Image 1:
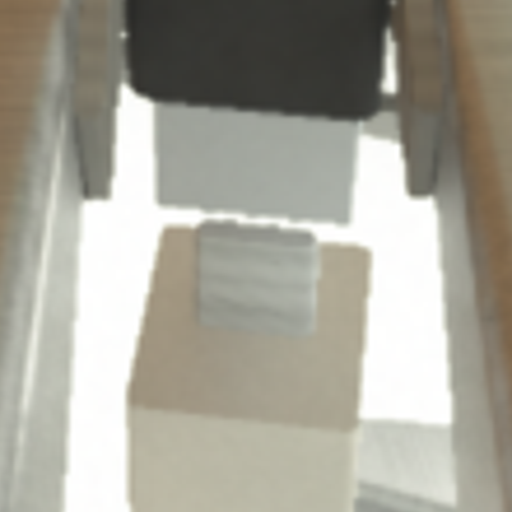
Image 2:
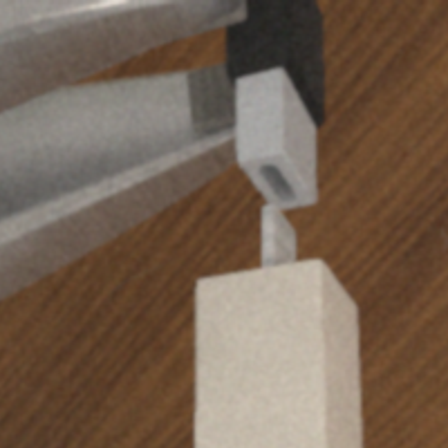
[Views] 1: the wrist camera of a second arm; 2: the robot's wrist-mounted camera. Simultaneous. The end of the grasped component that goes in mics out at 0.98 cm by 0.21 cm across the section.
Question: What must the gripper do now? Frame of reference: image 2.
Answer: It's lined up and straight, so guide it straight in.
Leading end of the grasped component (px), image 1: (256, 232)
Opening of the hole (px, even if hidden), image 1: (258, 185)
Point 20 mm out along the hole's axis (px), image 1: (255, 346)
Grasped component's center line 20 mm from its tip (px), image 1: (252, 385)
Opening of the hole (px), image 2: (278, 184)
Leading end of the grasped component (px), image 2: (279, 220)
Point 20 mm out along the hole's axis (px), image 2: (280, 317)
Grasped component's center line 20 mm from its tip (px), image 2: (281, 355)
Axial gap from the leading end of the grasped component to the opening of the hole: 5.5 mm
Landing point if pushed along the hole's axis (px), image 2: (278, 184)
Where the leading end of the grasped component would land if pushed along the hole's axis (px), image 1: (257, 185)
